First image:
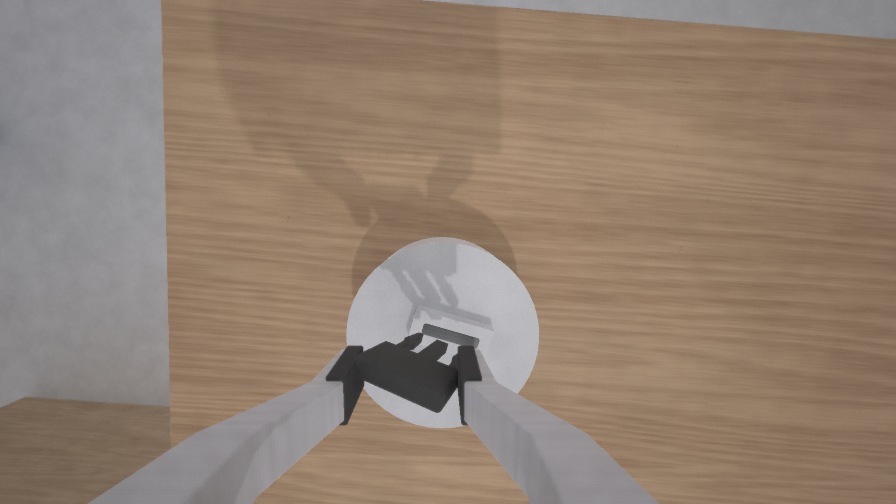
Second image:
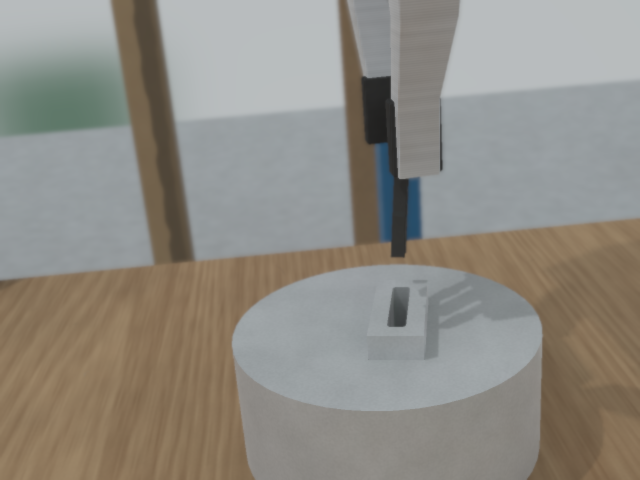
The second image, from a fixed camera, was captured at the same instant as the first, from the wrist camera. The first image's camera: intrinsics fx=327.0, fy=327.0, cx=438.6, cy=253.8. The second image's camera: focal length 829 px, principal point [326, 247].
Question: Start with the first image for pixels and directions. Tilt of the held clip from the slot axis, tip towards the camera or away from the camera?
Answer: Away

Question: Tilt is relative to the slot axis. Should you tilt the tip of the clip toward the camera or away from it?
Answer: toward

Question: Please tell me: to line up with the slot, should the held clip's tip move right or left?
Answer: Right

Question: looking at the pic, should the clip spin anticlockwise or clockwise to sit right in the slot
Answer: clockwise

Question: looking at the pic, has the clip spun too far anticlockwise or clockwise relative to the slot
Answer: anticlockwise

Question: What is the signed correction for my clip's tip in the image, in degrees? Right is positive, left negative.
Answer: -17°

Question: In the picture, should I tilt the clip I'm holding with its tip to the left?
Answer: Yes

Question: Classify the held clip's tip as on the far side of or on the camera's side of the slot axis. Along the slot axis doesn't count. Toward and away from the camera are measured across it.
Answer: Camera's side

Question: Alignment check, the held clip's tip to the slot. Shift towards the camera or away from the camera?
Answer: Away

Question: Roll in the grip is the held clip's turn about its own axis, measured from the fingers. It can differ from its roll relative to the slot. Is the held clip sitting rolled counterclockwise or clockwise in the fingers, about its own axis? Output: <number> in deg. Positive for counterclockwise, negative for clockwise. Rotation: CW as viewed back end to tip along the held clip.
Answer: -16
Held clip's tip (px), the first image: [441, 345]
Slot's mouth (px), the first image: [450, 336]
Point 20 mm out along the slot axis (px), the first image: [452, 354]
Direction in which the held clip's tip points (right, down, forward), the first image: [0.30, 0.04, 0.95]
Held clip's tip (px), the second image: [398, 254]
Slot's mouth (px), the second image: [399, 306]
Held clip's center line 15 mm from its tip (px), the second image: [400, 205]
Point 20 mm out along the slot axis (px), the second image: [396, 244]
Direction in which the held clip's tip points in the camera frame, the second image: [-0.03, 1.00, 0.06]
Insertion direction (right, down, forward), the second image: [0.08, 0.92, 0.37]
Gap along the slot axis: 15.0 mm
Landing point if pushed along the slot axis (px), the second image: [400, 299]
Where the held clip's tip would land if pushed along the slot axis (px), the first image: [441, 333]
